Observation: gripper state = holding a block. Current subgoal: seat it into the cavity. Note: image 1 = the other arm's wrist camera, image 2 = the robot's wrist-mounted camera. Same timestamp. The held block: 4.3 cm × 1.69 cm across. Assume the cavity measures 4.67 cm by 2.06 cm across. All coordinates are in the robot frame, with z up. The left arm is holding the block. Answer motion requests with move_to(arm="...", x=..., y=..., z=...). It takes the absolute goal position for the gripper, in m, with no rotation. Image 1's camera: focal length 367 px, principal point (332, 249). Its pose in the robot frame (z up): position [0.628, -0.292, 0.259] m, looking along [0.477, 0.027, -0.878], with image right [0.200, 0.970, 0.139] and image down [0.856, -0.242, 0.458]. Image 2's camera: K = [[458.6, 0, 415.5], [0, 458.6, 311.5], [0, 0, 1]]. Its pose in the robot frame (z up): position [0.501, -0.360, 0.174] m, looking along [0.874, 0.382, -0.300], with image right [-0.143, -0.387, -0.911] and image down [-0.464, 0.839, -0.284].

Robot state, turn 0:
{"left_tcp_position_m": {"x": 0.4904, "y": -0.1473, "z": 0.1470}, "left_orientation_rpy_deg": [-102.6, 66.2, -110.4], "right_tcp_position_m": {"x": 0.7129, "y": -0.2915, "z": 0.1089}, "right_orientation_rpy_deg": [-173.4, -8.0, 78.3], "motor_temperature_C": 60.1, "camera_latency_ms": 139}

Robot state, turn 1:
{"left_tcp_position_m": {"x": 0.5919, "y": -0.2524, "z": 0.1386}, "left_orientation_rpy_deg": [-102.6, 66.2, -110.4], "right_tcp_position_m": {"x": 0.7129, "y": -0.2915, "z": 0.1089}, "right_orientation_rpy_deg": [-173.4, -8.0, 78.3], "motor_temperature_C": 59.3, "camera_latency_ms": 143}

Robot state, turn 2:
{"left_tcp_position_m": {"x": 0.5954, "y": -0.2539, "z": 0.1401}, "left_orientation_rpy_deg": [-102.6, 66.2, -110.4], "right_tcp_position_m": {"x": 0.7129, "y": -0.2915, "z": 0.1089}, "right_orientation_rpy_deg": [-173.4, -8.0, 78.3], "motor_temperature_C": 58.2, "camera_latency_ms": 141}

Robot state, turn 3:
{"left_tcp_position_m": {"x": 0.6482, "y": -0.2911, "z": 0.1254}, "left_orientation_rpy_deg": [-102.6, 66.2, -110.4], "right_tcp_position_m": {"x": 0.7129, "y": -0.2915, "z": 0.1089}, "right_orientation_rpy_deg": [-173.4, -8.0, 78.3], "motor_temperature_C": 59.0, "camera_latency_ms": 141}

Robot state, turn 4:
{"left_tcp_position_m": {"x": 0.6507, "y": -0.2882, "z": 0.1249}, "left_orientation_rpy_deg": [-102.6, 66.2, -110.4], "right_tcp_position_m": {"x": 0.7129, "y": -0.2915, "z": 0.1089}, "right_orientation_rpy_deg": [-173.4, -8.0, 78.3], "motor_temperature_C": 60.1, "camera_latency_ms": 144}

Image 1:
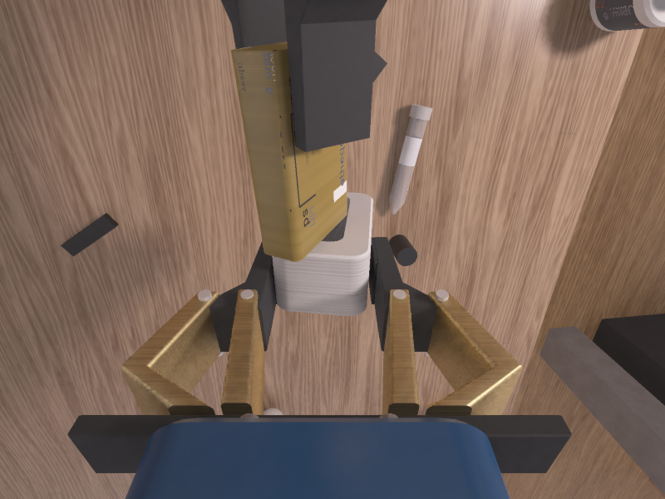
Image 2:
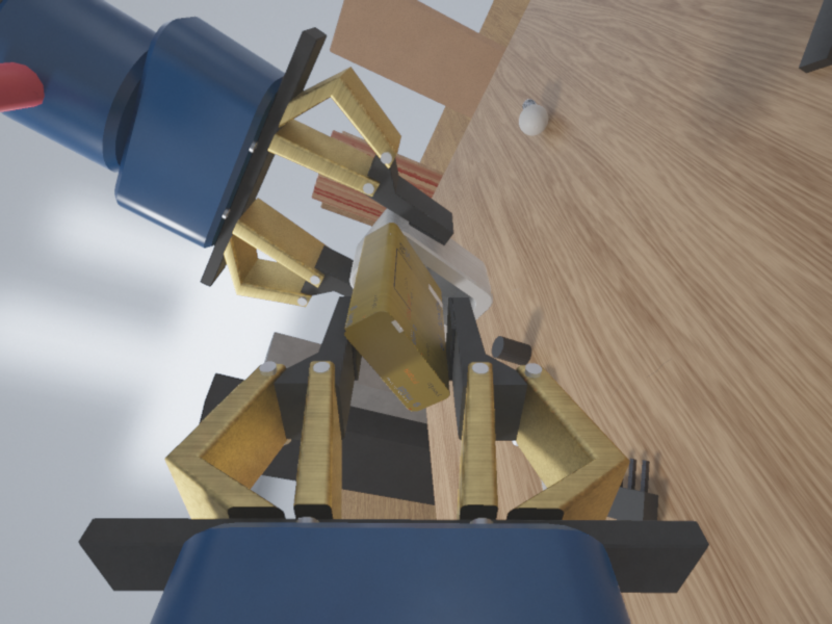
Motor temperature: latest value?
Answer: 60.1 C

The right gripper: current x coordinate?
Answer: 0.7129 m

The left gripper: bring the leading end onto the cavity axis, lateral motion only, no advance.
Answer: move_to(arm="left", x=0.6514, y=-0.2796, z=0.1083)
